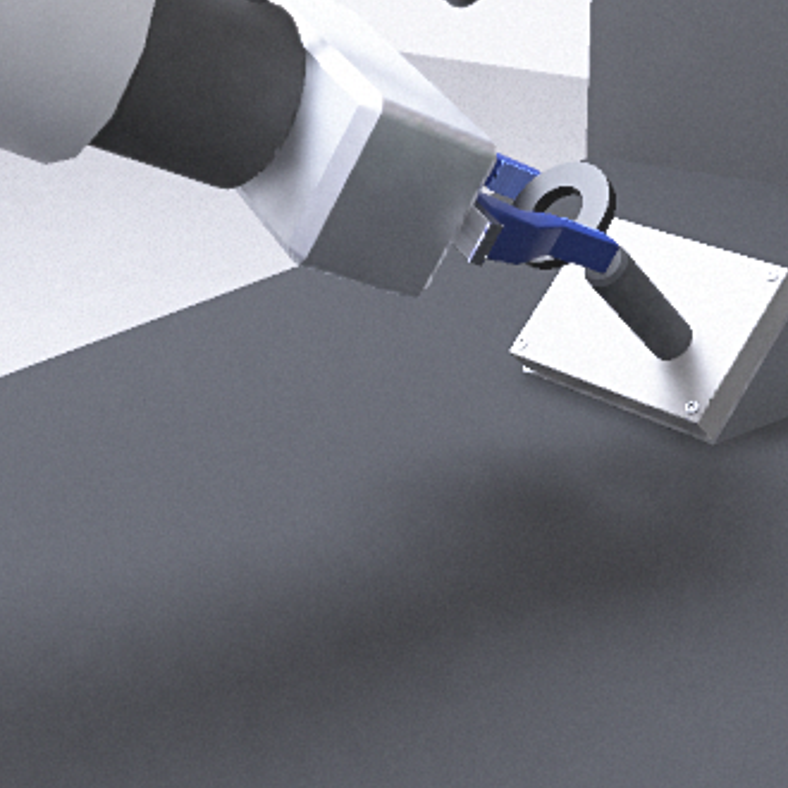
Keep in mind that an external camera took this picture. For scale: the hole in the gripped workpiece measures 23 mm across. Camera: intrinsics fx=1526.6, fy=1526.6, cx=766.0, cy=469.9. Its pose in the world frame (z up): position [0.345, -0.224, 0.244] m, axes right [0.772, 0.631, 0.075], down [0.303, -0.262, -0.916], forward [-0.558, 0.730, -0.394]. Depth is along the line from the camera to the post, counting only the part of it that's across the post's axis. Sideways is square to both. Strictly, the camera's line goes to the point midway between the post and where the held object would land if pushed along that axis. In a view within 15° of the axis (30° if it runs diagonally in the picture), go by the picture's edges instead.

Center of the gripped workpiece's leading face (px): [564, 219]
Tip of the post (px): [603, 262]
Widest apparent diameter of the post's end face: 40 px
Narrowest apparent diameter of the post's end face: 28 px
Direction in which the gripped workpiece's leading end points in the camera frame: [0.40, 0.44, 0.80]
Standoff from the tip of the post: 28.9 mm
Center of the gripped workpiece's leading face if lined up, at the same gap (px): [566, 220]
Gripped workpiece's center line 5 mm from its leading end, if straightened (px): [557, 212]
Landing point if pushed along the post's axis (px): [601, 262]
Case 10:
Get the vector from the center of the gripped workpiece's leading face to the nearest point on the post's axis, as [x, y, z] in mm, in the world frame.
[1.2, -0.1, -0.1]
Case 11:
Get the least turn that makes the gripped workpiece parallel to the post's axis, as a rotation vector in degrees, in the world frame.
[0, 0, 0]
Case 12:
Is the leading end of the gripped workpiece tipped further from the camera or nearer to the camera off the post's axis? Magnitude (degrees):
Further, 0.3°
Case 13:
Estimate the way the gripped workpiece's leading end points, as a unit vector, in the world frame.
[-0.01, 0.72, -0.69]
